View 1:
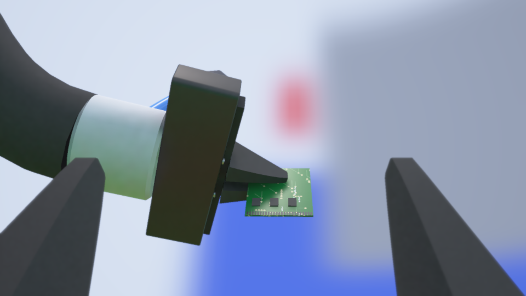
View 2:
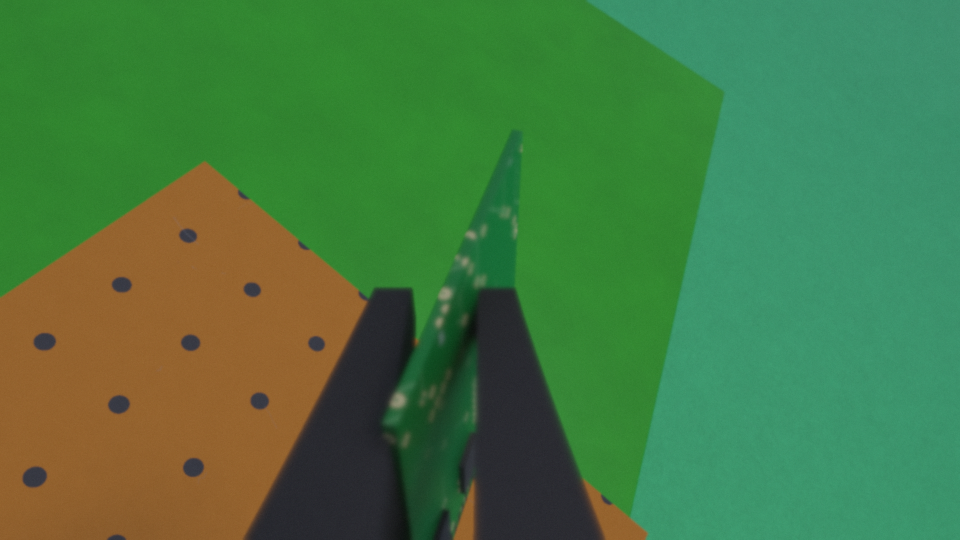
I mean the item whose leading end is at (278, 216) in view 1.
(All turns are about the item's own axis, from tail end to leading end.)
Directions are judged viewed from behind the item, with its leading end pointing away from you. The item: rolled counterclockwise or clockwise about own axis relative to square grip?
Clockwise
